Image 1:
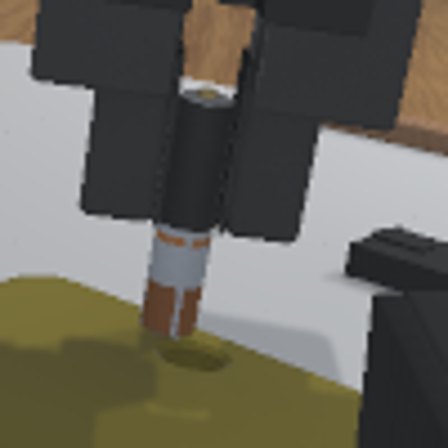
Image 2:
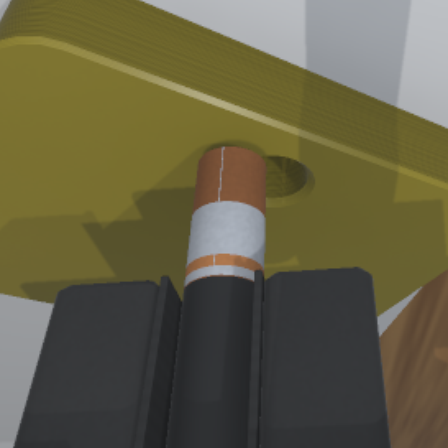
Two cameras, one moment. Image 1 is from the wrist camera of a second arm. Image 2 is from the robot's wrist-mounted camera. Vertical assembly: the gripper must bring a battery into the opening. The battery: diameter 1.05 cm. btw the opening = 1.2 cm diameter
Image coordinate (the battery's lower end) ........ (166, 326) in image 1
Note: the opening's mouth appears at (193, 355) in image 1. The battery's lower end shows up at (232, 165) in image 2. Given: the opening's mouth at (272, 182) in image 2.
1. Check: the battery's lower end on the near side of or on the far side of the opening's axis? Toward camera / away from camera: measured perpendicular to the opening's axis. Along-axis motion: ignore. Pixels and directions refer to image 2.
Near side

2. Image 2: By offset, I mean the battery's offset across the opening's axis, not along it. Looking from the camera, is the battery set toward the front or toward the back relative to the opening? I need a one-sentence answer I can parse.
It is set toward the front.

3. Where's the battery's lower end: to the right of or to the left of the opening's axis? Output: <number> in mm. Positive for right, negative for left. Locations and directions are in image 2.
-6.5

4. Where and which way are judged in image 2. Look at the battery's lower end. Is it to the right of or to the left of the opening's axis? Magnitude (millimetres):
Left, 6.5 mm

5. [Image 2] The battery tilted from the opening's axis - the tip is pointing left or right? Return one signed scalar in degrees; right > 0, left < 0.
-1

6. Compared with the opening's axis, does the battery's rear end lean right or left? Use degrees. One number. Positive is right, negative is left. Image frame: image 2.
1

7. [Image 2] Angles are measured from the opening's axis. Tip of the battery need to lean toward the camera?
No

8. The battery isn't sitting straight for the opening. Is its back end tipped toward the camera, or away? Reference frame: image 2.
Away
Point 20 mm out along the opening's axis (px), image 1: (212, 251)
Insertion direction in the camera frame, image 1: [-0.13, 0.93, 0.35]
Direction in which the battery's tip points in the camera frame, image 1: [-0.13, 0.91, 0.39]
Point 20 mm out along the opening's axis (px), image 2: (269, 295)
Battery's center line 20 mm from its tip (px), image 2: (224, 287)
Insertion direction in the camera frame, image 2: [-0.03, -0.74, 0.68]
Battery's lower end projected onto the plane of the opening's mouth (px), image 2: (233, 155)
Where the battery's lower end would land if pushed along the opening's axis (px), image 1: (165, 335)

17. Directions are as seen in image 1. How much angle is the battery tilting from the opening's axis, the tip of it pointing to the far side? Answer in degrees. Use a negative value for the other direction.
2
